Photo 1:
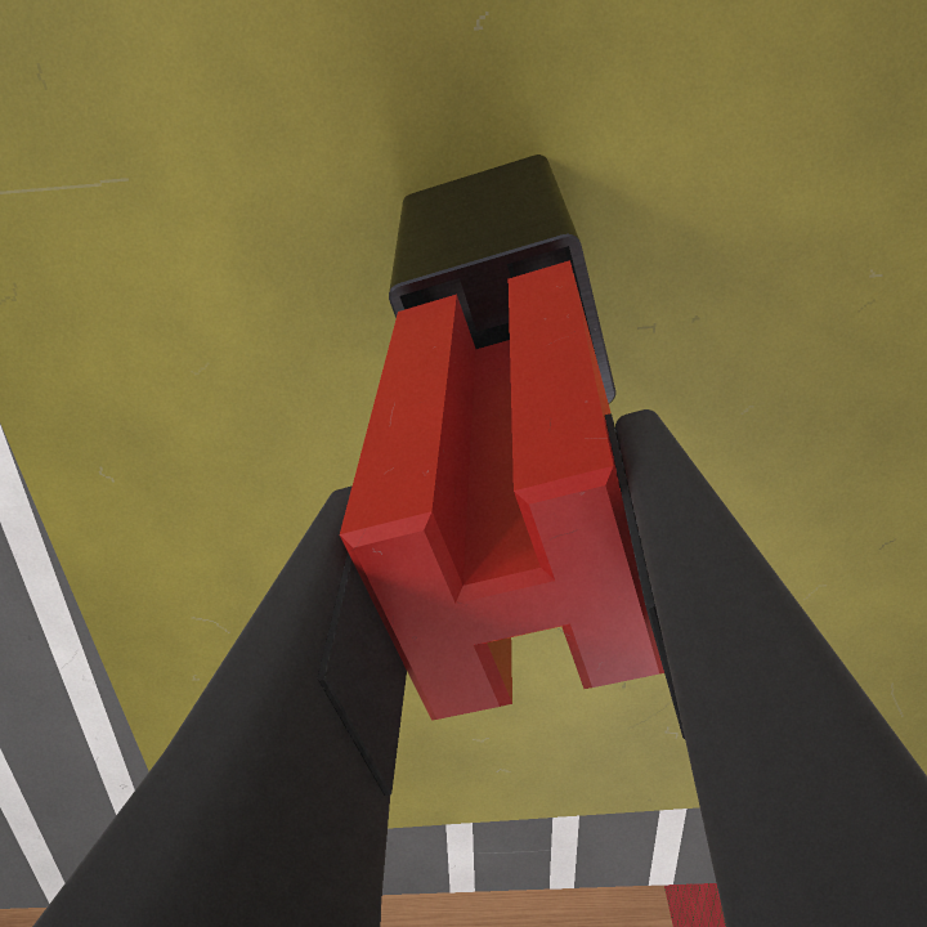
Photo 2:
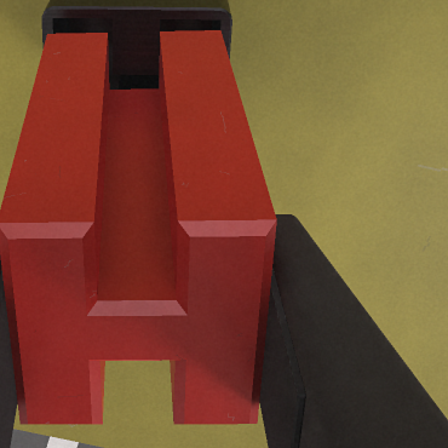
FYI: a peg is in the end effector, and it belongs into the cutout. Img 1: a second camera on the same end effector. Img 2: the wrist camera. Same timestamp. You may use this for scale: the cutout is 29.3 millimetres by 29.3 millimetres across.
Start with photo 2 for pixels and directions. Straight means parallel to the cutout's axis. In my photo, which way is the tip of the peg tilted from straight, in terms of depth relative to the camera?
Toward the camera
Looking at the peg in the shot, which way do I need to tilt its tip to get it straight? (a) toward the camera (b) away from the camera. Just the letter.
b
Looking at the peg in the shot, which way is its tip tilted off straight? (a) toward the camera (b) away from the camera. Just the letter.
a
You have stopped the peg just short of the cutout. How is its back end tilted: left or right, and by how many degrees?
Right, 3°
